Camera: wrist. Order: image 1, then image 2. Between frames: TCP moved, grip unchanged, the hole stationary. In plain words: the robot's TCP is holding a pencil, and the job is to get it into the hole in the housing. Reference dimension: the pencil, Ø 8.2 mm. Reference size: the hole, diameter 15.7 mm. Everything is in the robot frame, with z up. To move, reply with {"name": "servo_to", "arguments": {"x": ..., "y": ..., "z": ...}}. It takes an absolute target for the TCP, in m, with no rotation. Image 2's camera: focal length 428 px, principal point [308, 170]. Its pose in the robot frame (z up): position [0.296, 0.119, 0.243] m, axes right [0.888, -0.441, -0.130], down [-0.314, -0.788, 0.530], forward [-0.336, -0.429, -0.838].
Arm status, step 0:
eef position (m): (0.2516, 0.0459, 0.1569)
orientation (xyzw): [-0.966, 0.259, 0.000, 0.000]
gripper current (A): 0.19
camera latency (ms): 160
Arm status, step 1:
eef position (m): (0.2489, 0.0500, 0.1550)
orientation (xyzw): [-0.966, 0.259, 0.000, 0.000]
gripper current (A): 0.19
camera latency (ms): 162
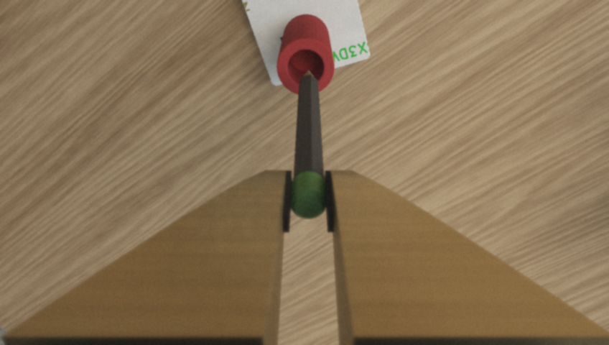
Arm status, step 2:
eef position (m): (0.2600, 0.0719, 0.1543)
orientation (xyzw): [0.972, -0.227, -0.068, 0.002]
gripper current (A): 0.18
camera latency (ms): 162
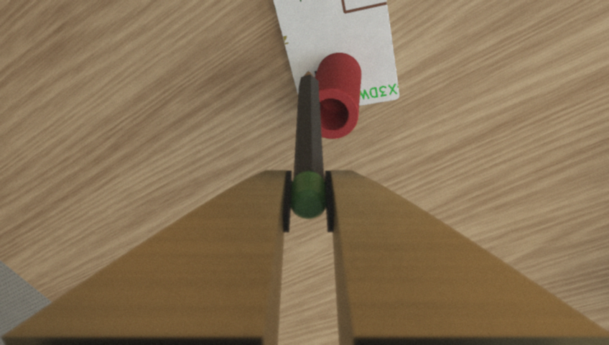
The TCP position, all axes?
(0.2600, 0.0719, 0.1543)
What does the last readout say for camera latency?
162 ms
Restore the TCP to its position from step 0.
{"name": "servo_to", "arguments": {"x": 0.2516, "y": 0.0459, "z": 0.1569}}
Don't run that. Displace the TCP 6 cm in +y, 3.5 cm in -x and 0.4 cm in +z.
{"name": "servo_to", "arguments": {"x": 0.2250, "y": 0.1319, "z": 0.1583}}
